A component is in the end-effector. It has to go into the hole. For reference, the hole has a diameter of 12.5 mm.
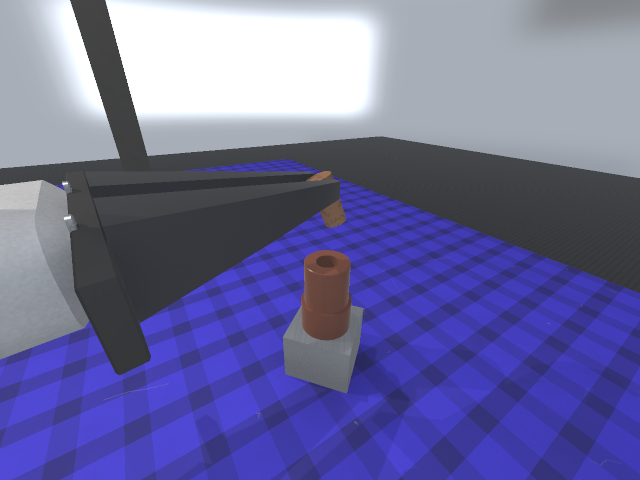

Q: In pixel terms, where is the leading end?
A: (335, 221)
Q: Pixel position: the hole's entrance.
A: (327, 261)
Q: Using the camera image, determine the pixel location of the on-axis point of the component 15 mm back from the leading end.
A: (325, 194)
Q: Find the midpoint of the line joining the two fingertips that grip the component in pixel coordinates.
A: (326, 184)
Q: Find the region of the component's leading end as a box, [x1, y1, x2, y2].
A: [325, 215, 346, 227]
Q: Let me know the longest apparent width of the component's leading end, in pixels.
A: 22
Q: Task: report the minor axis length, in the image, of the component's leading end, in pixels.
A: 9
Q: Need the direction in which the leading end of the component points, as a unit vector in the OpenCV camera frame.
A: [0.36, 0.81, 0.46]
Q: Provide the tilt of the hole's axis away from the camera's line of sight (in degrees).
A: 58
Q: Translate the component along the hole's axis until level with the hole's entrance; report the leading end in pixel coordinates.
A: (334, 260)
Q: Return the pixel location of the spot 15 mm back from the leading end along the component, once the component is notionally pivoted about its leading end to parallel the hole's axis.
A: (337, 192)
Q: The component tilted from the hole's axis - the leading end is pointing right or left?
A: Right
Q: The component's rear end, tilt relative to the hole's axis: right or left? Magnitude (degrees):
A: 21 deg left
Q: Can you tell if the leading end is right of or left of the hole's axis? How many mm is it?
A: 3.7 mm right
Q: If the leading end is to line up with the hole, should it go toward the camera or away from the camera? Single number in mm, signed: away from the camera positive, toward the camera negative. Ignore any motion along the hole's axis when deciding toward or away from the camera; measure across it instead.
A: -0.7
